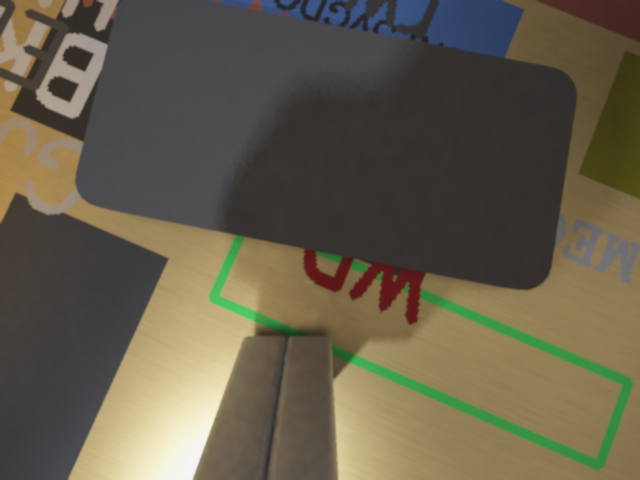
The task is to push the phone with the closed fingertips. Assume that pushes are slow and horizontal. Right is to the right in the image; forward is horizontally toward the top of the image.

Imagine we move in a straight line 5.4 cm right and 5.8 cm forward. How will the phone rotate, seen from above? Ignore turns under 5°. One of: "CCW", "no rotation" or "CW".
CCW
